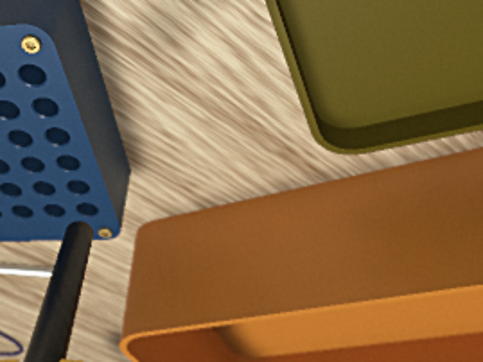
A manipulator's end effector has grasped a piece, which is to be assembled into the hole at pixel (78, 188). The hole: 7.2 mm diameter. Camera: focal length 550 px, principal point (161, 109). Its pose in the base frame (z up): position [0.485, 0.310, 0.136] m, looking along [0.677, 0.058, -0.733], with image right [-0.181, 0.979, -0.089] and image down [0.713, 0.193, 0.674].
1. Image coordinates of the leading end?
(79, 233)
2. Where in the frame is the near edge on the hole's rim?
(79, 181)
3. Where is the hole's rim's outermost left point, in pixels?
(67, 185)
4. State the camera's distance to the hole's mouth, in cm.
17.9 cm
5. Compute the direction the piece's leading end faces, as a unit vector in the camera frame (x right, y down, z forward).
[0.00, -0.31, 0.95]
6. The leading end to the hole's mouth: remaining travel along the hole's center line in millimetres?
33.5 mm
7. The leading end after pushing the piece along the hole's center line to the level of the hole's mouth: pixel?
(102, 135)
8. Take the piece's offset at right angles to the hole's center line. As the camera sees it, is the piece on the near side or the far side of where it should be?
the near side
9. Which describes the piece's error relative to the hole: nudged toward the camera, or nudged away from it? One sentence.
It's nudged toward the camera.
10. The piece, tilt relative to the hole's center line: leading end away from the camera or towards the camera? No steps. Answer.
Away
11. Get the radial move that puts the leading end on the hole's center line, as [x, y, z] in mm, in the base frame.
[26.0, -5.1, 0.0]
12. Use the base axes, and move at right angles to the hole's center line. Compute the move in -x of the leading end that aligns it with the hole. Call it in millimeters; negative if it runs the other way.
-26.0
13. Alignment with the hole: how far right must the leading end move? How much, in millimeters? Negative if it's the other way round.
-3.3
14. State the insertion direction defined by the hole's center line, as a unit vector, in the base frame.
[0.00, 0.00, -1.00]
